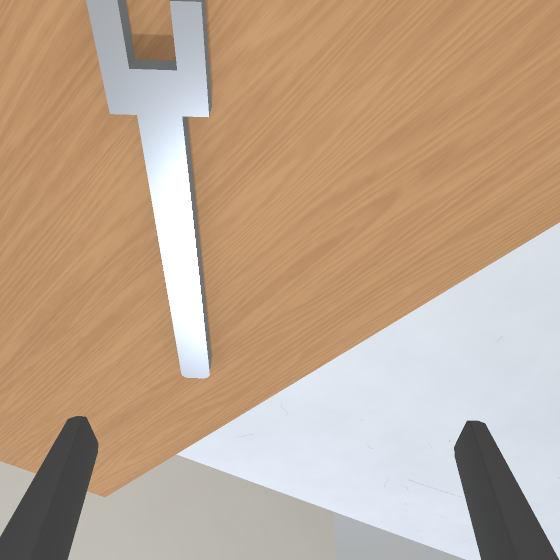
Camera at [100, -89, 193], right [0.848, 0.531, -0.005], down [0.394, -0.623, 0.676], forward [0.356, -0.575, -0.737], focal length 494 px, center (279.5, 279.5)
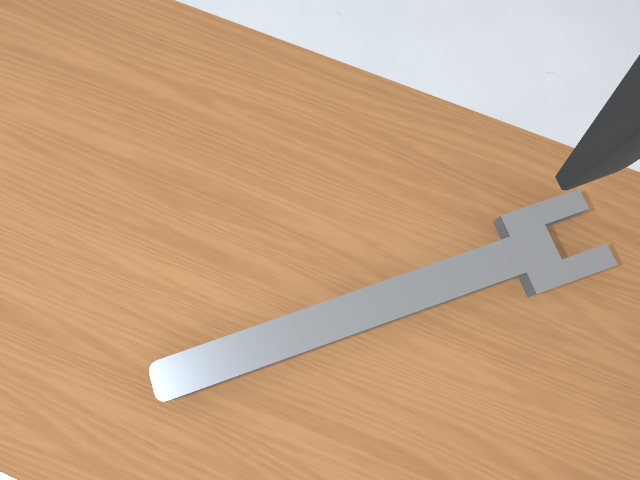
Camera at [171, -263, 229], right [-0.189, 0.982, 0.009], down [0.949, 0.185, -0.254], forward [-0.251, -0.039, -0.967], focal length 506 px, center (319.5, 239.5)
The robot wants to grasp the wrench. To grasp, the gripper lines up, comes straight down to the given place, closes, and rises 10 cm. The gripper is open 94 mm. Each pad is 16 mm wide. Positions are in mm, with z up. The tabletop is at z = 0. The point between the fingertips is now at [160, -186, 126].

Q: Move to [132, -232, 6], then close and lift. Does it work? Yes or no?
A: Yes
